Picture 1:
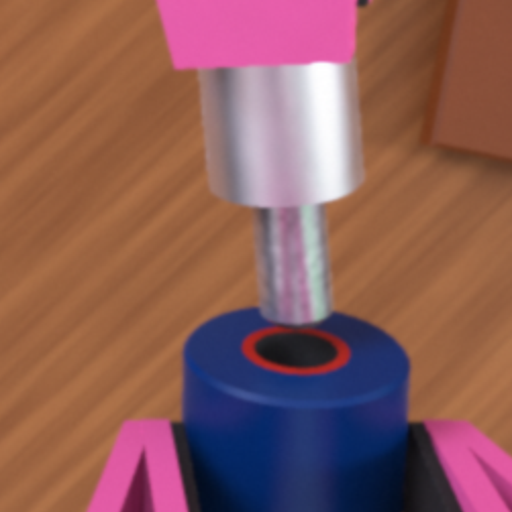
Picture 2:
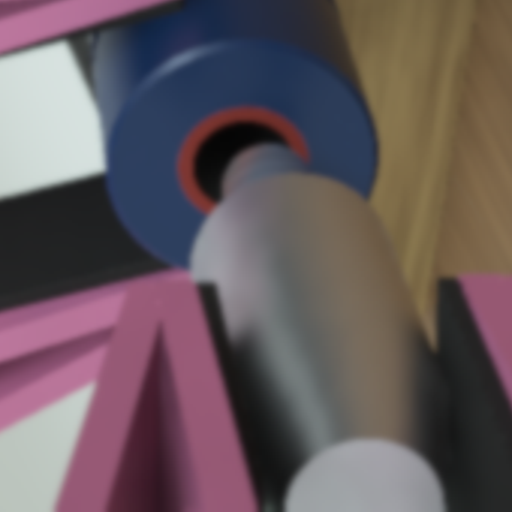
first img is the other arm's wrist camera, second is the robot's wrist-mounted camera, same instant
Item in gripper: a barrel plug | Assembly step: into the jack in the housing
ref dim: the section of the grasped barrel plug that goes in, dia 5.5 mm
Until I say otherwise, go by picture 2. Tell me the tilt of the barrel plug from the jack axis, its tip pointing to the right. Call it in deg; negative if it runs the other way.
-1
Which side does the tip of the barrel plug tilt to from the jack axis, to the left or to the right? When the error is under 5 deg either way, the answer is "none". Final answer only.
none
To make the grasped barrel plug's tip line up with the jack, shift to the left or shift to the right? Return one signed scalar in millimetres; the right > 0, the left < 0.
-1
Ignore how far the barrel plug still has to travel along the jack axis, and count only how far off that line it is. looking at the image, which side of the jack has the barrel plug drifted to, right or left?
right
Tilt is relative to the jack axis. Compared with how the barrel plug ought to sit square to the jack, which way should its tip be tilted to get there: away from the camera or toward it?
Toward it
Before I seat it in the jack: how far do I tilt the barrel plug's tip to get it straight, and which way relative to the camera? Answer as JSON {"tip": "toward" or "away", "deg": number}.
{"tip": "toward", "deg": 6}
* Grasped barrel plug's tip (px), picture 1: [297, 319]
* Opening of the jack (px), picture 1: [295, 350]
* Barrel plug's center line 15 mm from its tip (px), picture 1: [281, 128]
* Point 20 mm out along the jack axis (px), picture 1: [304, 94]
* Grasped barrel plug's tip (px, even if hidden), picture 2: [266, 181]
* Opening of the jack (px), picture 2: [243, 165]
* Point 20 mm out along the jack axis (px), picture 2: [288, 365]
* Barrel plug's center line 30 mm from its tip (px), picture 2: [347, 454]
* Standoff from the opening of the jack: 2 mm
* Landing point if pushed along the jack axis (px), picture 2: [262, 163]
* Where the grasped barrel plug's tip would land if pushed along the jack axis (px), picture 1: [296, 343]
